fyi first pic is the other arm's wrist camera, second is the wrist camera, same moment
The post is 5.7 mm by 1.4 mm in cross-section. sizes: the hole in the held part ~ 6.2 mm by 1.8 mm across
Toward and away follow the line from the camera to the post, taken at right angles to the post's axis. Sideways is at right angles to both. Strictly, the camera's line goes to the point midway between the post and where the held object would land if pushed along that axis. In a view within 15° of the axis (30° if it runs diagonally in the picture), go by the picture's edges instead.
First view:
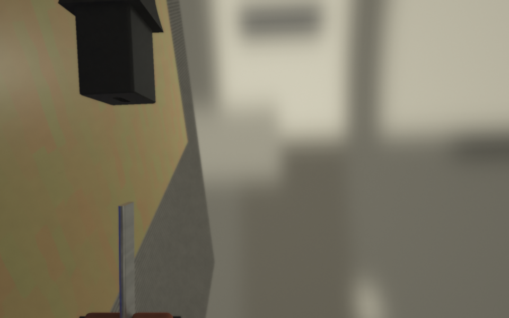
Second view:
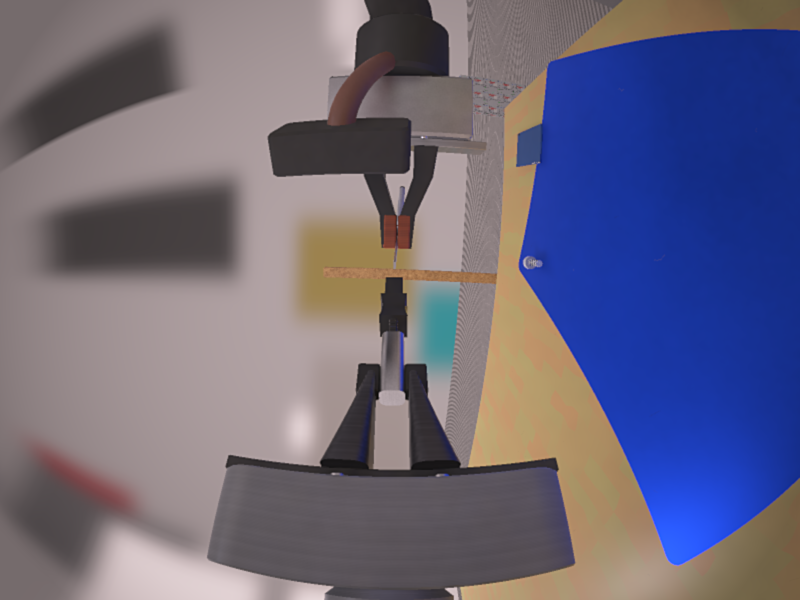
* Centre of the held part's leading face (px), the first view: [121, 99]
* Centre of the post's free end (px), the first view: [126, 203]
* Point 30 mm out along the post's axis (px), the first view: [124, 54]
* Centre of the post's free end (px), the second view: [394, 265]
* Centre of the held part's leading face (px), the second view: [394, 286]
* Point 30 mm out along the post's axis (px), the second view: [391, 294]
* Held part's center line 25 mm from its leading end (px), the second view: [393, 314]
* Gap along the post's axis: 21 mm
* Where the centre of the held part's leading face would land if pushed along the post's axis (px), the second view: [396, 266]
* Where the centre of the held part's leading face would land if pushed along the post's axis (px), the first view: [122, 203]

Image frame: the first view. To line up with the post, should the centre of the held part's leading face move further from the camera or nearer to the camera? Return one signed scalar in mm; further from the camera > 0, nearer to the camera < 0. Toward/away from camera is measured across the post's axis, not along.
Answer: -1

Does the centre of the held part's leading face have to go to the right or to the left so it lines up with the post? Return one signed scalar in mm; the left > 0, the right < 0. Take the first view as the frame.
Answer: -1

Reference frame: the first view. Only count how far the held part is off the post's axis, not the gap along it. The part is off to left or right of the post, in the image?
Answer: Left

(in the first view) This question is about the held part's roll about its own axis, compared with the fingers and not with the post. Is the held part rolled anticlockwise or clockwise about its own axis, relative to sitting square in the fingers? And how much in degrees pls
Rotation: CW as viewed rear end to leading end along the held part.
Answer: 0.0°

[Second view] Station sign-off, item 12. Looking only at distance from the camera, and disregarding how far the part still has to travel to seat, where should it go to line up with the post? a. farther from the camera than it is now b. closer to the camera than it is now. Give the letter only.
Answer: b
